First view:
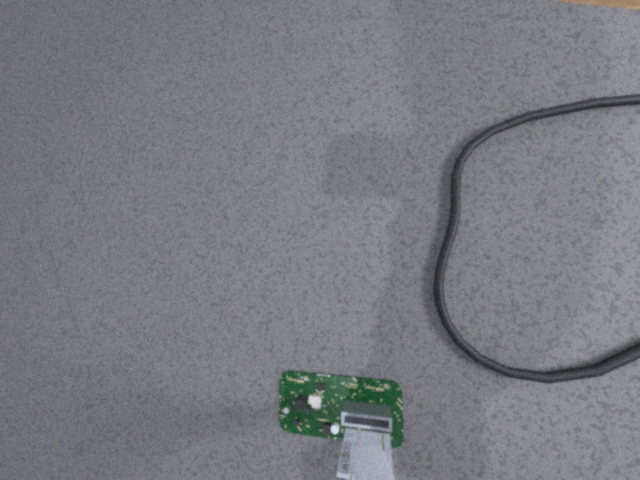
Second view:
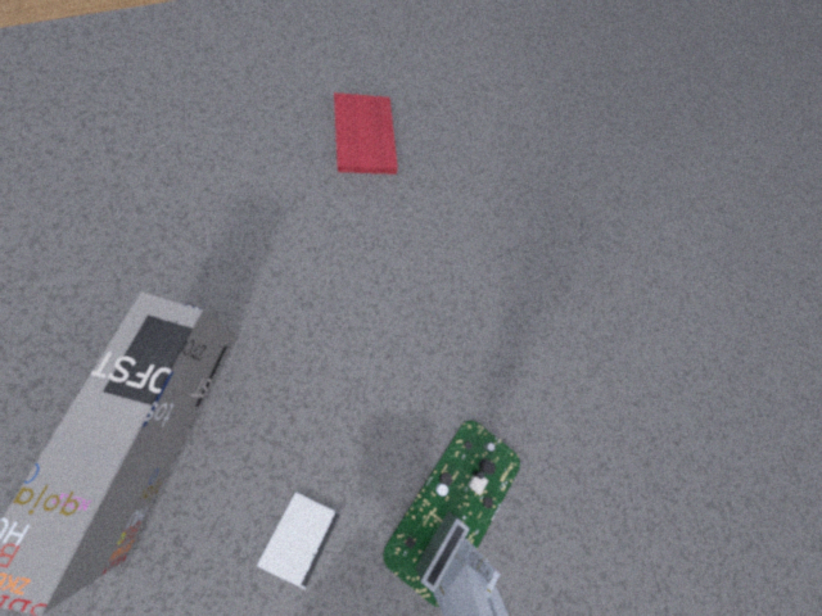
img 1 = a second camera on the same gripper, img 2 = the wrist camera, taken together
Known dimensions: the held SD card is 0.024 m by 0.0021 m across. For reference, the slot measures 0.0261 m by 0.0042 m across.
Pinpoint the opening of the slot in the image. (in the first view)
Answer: [366, 421]
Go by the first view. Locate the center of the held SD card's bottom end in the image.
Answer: [367, 432]
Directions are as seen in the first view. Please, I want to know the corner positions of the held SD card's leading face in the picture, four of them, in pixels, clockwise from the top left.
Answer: [345, 427], [389, 433], [390, 438], [345, 431]
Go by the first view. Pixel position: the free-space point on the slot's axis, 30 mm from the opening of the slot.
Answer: [363, 458]
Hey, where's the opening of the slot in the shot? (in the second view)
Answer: [446, 554]
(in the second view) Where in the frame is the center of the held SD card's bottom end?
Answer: [451, 566]
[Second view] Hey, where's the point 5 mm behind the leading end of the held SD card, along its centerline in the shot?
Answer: [455, 572]
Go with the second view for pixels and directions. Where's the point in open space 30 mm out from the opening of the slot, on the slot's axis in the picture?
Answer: [468, 587]
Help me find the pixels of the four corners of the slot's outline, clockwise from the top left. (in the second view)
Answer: [457, 524], [465, 529], [433, 586], [426, 580]
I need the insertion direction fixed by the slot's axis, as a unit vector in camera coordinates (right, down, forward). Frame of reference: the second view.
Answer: [-0.18, 0.30, 0.94]
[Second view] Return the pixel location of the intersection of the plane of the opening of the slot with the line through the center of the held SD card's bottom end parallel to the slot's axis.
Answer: [444, 556]
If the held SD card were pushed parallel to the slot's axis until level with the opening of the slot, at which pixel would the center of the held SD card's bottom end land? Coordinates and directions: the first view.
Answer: [367, 421]
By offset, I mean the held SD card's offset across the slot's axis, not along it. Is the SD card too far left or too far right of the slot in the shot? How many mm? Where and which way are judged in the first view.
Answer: Right, 1.0 mm
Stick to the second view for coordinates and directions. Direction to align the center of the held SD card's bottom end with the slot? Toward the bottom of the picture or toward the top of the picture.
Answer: Up
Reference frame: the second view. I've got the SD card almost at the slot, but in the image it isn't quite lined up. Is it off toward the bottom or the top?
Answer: bottom
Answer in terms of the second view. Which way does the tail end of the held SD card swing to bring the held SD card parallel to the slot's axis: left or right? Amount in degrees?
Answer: 0°
